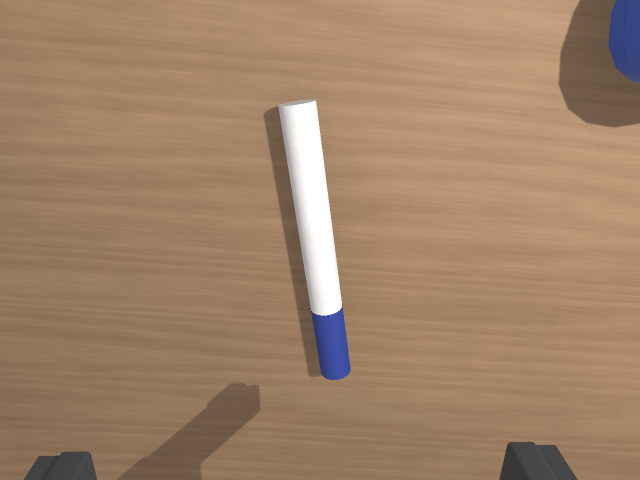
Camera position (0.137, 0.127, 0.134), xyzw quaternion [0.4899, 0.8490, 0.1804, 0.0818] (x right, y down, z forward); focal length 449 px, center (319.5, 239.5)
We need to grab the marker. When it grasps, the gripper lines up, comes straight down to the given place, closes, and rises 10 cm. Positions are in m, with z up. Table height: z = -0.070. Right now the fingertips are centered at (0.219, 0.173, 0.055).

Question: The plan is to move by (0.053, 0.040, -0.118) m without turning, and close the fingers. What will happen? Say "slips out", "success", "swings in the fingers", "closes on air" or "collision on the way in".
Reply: success
